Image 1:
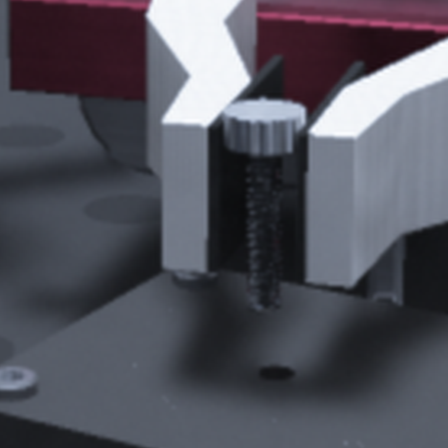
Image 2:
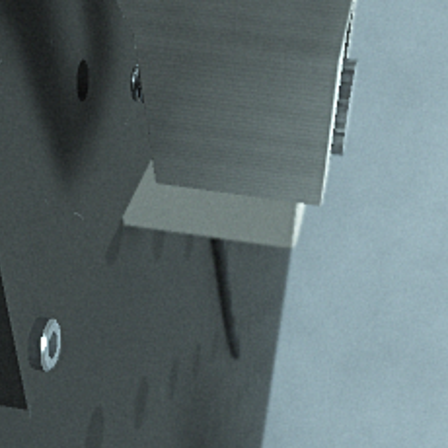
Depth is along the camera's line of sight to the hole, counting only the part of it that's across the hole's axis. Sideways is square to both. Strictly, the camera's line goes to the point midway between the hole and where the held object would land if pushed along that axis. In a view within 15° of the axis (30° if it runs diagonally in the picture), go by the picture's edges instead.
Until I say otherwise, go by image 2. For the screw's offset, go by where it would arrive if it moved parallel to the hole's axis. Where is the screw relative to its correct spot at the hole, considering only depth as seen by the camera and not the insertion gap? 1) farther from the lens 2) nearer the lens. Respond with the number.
2
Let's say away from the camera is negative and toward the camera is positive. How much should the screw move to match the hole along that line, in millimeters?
-3.1 mm
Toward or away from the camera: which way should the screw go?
Away from the camera
